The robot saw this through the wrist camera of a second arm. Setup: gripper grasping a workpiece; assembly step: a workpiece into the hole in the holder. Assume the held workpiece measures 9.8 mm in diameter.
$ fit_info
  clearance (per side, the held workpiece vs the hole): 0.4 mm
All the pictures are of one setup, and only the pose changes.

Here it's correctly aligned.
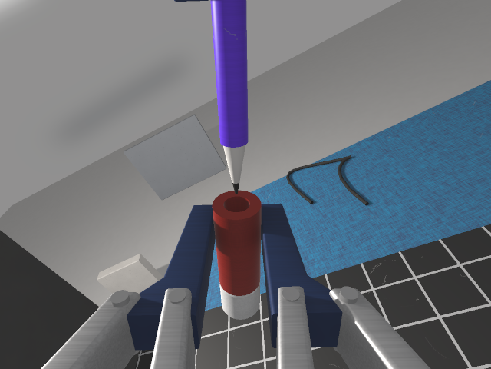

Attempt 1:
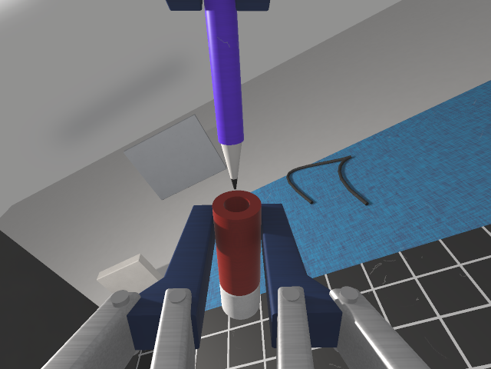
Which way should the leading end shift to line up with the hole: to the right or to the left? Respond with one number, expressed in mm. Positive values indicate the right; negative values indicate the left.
0.5

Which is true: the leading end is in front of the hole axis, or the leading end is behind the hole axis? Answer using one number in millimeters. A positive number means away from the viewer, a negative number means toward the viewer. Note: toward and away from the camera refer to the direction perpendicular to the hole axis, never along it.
8.0
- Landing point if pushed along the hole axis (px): [235, 192]

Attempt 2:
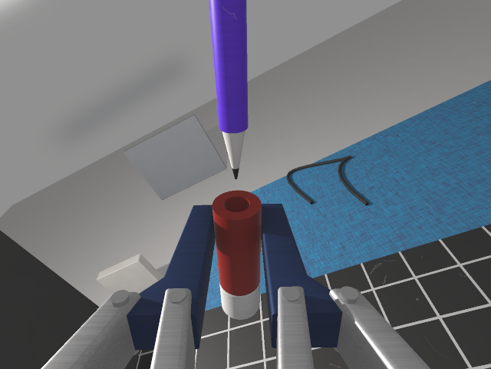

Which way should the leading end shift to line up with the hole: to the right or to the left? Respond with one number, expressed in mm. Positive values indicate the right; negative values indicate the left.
-0.1

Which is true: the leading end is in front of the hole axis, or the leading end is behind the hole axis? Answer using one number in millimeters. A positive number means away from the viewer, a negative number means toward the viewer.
1.7
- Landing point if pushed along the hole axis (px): [236, 201]

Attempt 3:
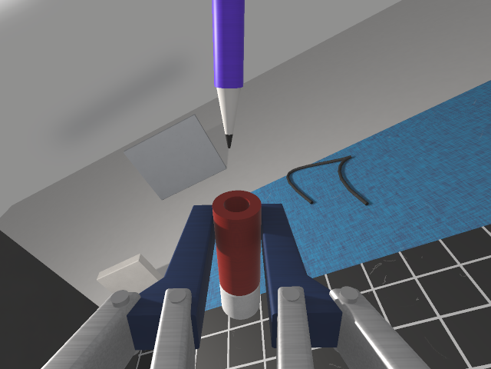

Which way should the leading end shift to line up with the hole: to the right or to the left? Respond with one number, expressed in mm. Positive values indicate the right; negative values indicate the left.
1.9

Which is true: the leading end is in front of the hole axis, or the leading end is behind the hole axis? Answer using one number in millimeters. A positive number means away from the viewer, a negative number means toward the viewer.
4.8
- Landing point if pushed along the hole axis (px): [231, 197]

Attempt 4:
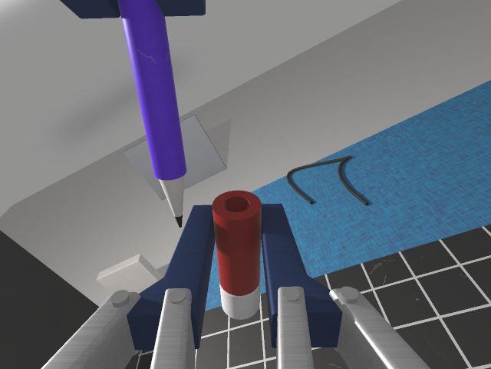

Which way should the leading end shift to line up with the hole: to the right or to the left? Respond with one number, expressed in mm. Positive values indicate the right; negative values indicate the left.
21.6

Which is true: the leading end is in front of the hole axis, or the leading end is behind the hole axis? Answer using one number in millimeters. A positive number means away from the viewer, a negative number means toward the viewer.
-12.4
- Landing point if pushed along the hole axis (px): [181, 231]

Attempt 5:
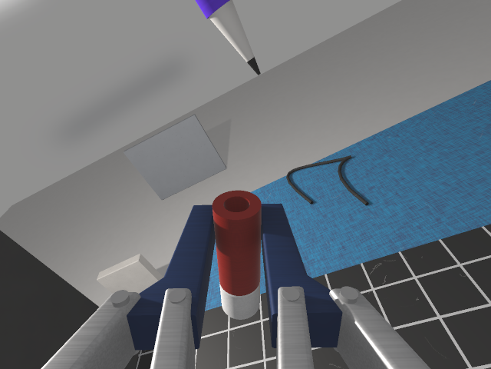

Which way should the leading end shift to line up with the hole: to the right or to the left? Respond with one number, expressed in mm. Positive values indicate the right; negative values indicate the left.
-8.9

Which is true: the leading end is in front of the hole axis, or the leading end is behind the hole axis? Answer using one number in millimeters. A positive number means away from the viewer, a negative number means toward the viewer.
5.4
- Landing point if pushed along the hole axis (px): [258, 195]
